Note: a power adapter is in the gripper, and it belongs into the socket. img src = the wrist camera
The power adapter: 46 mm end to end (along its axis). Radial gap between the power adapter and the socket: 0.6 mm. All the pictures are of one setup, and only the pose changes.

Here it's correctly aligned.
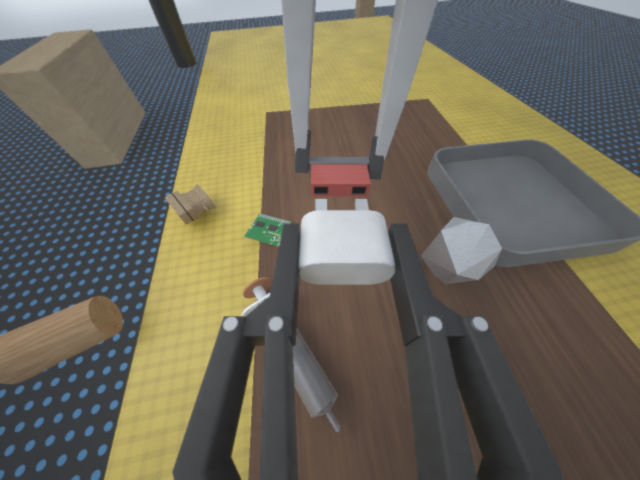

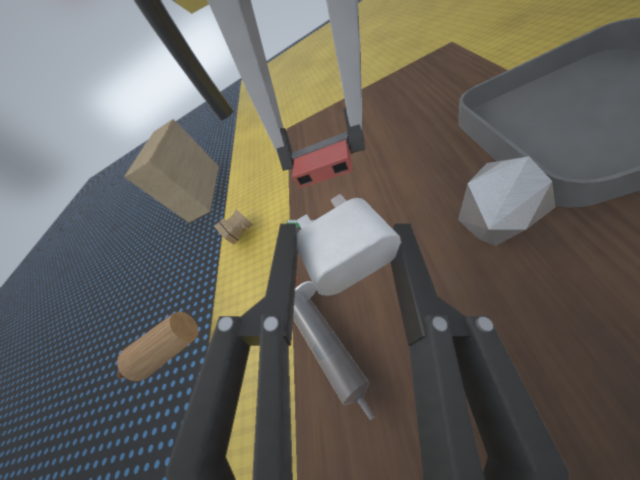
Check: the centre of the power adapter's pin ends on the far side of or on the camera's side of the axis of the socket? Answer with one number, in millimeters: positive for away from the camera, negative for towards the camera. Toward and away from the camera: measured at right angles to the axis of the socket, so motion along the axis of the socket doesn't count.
10.4
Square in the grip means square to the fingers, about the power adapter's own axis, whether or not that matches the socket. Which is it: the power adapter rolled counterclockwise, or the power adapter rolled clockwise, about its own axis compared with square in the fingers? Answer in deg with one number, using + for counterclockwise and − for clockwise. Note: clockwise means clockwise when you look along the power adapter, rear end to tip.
22
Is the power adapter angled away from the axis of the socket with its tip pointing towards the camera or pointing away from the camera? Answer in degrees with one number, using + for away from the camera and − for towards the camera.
9
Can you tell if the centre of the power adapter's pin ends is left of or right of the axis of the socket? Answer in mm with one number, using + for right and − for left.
-1.3
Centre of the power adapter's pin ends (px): [319, 208]
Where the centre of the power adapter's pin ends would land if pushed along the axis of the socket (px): [319, 188]

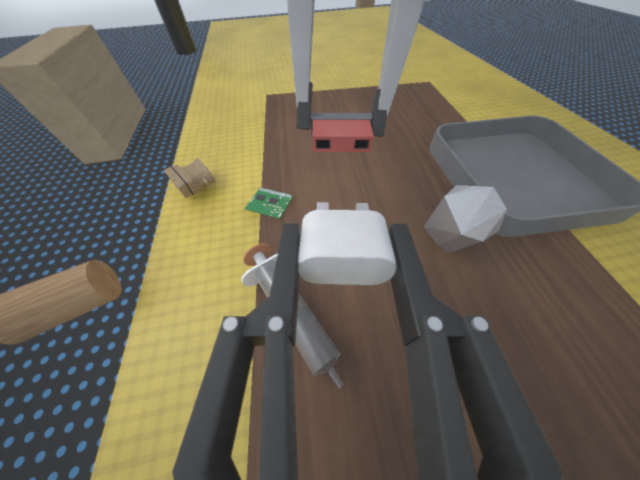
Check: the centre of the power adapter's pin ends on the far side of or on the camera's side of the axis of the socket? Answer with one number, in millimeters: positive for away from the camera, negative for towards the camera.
19.8
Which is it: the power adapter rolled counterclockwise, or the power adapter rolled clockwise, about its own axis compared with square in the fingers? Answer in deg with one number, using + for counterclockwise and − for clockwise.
0
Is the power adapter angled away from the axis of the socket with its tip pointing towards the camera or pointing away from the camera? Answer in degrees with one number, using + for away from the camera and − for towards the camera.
7
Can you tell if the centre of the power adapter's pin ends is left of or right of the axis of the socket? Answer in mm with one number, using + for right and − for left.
-3.3
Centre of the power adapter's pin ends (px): [341, 204]
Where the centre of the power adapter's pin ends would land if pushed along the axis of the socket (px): [339, 173]

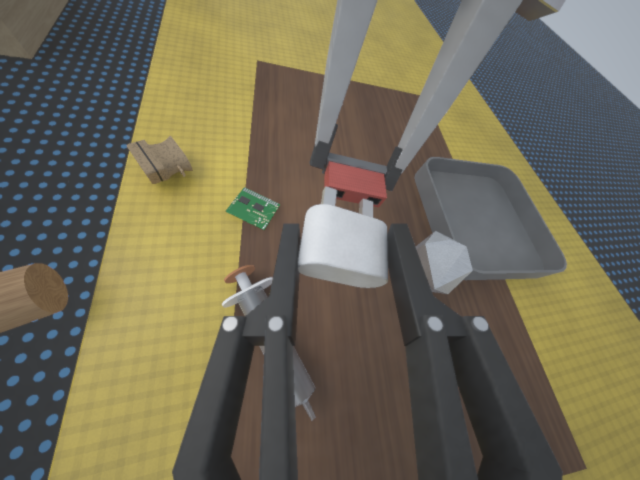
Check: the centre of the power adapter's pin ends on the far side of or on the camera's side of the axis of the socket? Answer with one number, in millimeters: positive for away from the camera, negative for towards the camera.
-3.7
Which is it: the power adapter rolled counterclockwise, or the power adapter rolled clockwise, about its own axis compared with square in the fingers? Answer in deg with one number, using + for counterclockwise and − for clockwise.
-20
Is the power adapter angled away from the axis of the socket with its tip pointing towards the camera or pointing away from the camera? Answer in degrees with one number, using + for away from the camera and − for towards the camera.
-1
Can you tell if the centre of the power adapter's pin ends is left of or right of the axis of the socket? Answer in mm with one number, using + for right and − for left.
-3.7
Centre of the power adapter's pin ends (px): [348, 195]
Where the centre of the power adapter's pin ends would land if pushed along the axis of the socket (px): [348, 193]

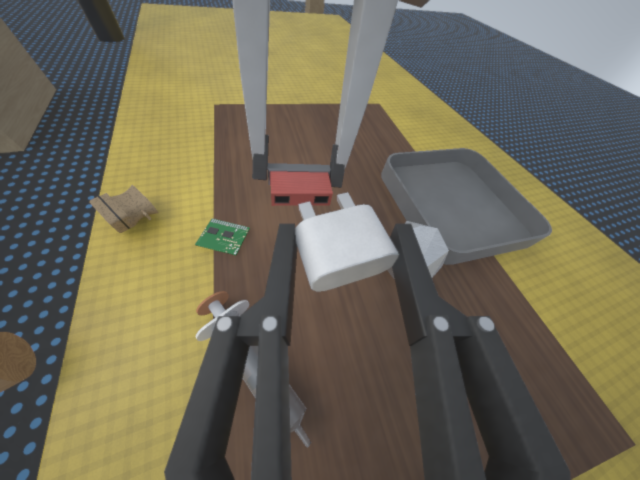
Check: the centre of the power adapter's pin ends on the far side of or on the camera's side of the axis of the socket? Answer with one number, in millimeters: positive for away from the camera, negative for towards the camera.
-0.4
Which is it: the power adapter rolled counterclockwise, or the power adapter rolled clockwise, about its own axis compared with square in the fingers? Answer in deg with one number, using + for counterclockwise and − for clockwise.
-1
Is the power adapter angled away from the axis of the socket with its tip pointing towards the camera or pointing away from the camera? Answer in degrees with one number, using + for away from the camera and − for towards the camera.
-3
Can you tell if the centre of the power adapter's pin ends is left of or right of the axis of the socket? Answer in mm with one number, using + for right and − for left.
11.6
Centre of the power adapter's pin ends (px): [323, 200]
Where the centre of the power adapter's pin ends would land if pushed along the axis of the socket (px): [322, 195]

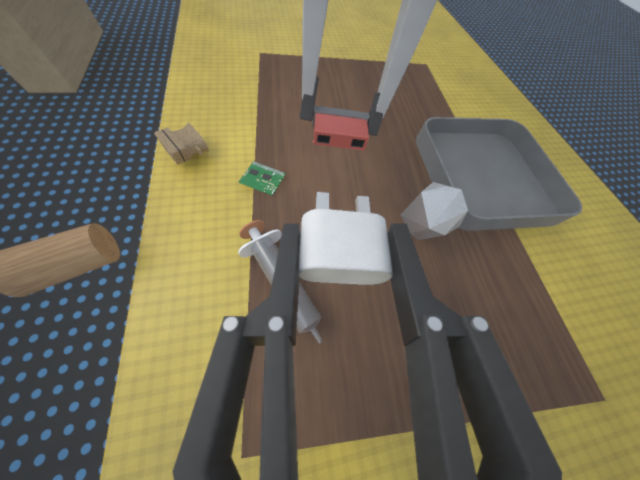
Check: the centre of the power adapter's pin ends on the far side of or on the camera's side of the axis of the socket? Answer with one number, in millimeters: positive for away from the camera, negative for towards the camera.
0.1
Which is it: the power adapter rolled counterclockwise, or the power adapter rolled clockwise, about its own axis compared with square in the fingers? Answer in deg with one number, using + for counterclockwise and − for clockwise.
-7
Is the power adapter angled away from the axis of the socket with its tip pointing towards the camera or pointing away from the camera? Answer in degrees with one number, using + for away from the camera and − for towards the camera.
0
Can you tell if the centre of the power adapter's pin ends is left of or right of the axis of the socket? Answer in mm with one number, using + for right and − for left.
-0.1
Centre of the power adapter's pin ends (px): [342, 196]
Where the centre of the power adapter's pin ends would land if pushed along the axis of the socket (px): [340, 141]

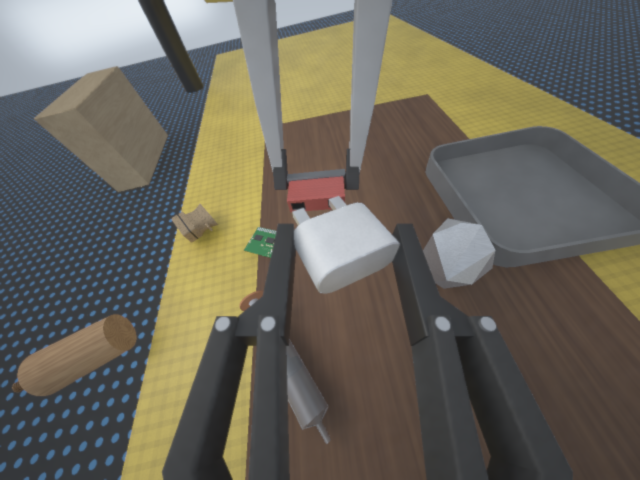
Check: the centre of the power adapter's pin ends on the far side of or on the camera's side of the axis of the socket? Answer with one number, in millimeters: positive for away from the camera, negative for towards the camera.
-5.5
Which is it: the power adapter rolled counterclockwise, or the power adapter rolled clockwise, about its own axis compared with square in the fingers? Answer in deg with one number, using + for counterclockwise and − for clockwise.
1
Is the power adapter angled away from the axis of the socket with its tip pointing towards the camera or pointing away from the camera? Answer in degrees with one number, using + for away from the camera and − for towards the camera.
3
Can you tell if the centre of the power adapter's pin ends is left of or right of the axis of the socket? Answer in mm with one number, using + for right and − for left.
-0.3
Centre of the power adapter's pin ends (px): [316, 205]
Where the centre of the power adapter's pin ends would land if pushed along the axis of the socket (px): [316, 197]

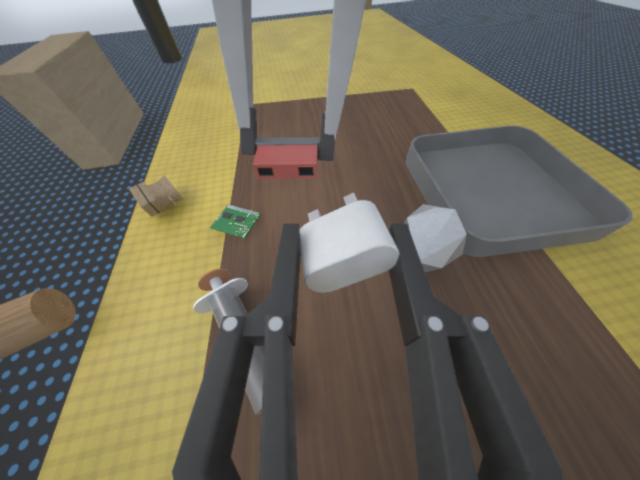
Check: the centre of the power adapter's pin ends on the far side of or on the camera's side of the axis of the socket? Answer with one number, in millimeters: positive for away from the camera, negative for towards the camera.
12.8
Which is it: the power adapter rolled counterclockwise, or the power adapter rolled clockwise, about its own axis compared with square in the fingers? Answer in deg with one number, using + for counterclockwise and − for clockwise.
24
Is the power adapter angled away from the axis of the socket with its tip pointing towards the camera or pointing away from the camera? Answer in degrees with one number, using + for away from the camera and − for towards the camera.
7
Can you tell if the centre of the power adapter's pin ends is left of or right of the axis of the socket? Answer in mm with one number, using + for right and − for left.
26.1
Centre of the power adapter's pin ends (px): [331, 205]
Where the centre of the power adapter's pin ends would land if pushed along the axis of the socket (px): [330, 192]
